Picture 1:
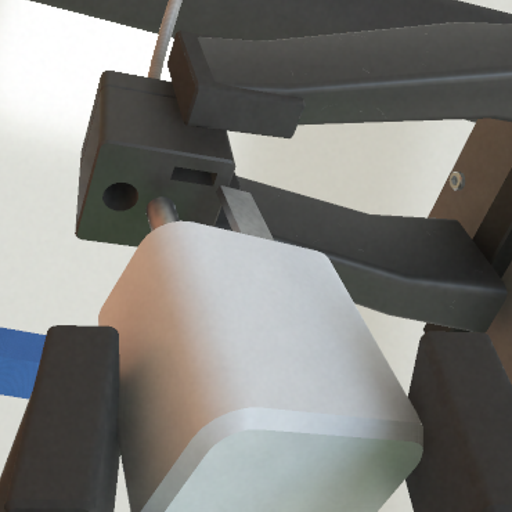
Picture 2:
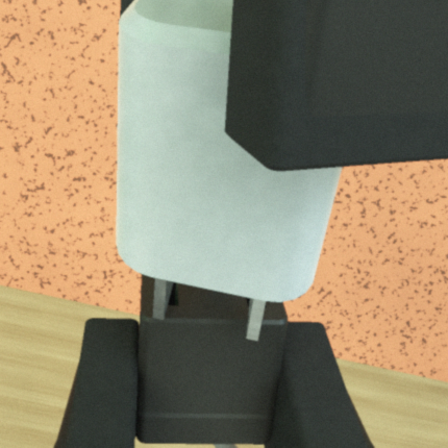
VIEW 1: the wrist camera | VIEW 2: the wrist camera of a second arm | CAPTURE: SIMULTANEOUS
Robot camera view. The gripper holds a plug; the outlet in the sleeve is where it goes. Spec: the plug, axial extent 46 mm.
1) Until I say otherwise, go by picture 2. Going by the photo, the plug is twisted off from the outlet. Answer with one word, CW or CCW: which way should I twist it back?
CCW
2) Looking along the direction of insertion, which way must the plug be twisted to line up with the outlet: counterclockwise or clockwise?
counterclockwise
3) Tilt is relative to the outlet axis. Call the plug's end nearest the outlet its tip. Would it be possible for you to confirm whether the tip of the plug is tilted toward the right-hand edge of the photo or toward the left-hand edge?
It is tilted toward the left-hand edge.
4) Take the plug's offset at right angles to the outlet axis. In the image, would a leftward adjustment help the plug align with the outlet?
Yes
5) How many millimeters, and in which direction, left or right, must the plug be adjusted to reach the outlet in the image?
1.0 mm, left
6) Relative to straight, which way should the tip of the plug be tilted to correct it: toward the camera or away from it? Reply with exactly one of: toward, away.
toward
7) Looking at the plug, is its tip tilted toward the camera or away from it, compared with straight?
away
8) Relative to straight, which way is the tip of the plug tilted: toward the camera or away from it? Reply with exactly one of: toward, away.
away
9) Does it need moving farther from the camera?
Yes.
